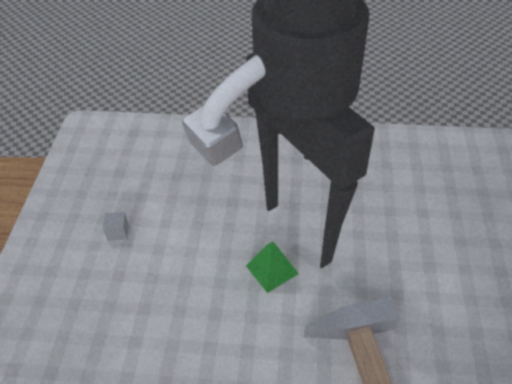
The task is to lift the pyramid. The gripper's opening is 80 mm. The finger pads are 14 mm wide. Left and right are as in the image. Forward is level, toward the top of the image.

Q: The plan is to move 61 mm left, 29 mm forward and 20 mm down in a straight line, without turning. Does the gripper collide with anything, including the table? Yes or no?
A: Yes
